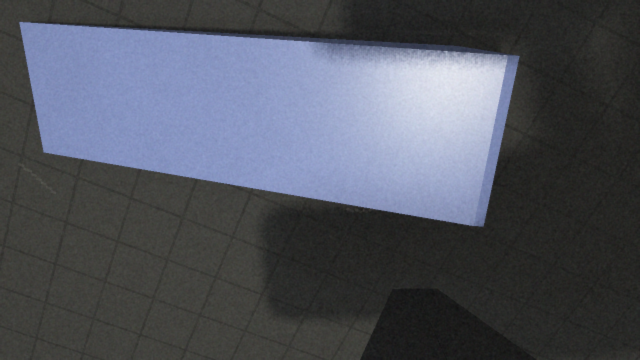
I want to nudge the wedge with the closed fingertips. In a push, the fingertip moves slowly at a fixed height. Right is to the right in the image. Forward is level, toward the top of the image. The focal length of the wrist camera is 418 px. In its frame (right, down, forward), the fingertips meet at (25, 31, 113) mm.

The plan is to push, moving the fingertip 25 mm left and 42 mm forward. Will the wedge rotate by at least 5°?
Yes
